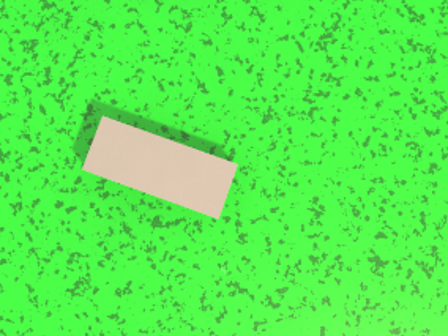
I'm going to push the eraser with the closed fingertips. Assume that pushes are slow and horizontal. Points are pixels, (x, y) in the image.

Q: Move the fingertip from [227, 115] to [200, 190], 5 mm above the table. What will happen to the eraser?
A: It slides, and turns clockwise by about 35° (seen from above).

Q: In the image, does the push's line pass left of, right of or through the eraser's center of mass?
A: Right of it

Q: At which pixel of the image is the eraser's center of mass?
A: [161, 168]
